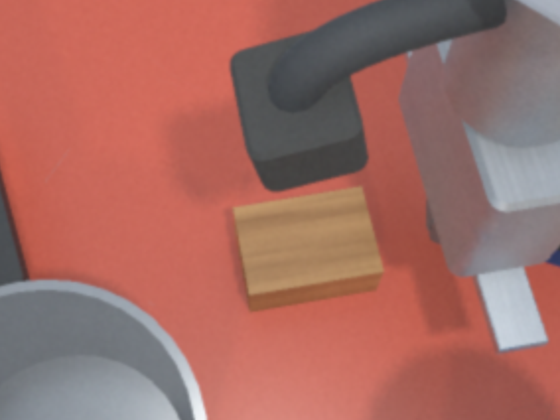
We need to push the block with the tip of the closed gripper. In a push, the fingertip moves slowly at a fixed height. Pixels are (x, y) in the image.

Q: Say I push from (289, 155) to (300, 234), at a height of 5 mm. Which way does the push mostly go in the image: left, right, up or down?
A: down

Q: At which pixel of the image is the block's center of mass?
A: (305, 249)

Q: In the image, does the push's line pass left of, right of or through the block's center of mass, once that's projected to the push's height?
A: Through it

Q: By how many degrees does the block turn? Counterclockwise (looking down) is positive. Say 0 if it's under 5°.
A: 0
